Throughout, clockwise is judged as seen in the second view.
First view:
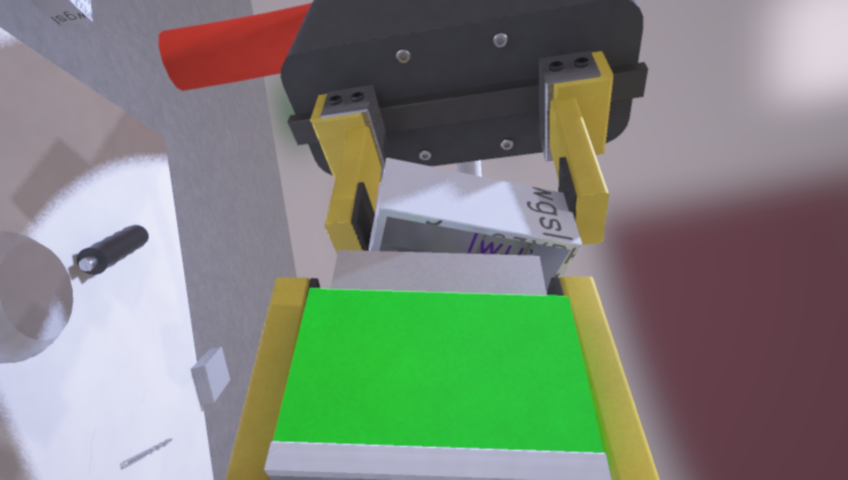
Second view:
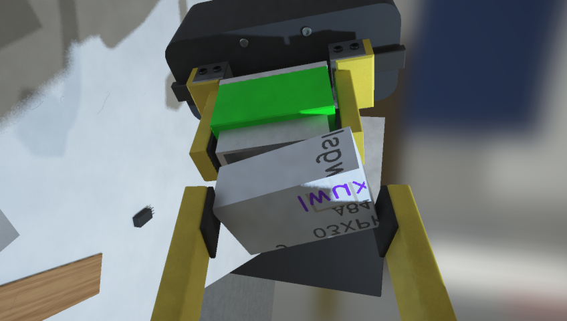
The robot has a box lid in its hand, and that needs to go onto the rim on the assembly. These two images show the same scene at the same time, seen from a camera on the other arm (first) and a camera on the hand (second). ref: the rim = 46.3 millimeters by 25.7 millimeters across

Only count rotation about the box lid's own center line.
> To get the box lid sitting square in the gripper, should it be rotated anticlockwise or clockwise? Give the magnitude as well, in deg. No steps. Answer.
23° clockwise
